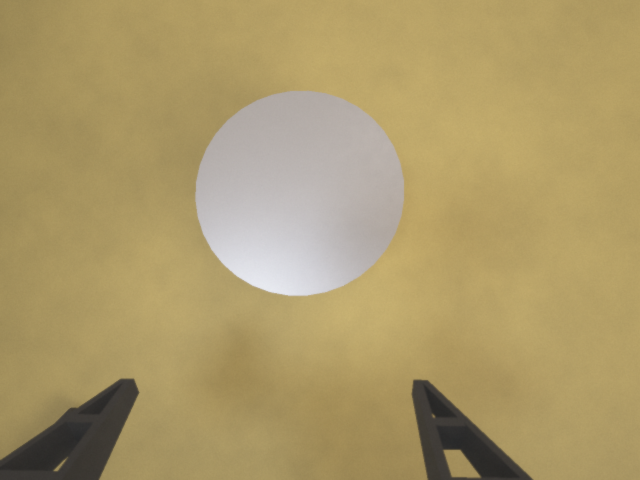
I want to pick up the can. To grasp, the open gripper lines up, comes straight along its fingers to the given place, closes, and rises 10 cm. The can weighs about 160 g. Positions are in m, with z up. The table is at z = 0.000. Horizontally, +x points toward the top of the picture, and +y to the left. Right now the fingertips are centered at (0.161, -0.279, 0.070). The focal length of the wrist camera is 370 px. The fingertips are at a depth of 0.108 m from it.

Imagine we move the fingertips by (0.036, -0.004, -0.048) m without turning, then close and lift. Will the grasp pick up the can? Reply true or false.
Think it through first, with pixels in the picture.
Open fingertips: (209, 269) and (396, 267)
Their height above the table: 0.021 m
Way in: clear.
The fingers overlap it by 0.018 m from their tips.
They meet a corner or a slope.
That's too steep for friction to hold.
Answer: false
